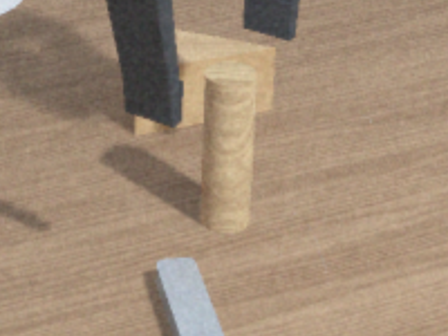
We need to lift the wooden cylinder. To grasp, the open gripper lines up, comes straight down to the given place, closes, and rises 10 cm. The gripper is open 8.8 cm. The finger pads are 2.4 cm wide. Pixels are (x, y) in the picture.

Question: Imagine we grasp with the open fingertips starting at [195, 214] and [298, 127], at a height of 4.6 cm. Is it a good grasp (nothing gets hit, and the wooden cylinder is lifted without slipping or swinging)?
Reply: No.
